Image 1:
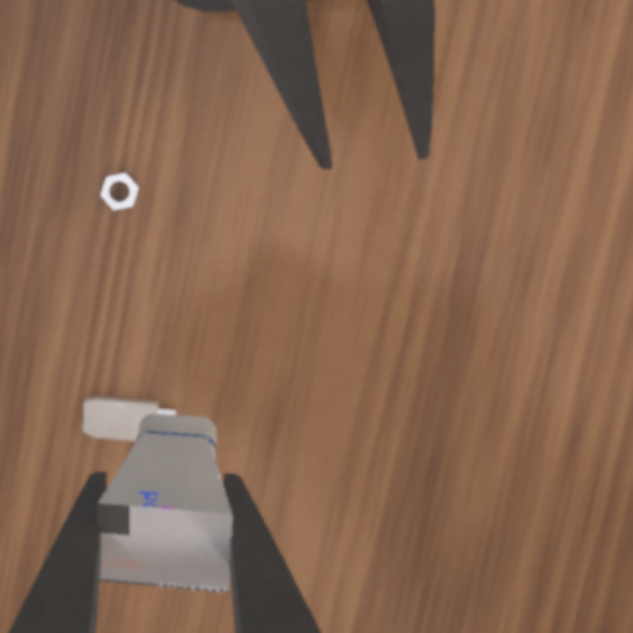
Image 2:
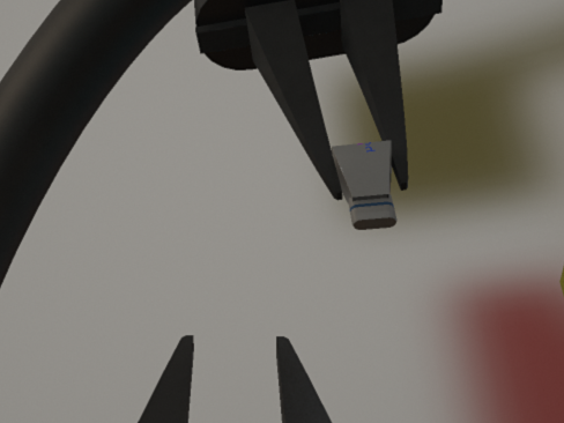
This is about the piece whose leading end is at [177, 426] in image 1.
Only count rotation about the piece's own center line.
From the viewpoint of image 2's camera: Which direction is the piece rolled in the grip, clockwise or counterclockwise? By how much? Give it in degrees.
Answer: 0 degrees
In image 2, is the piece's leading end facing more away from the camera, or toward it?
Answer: toward
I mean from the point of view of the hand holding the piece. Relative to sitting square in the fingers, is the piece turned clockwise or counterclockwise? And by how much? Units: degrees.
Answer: 0 degrees
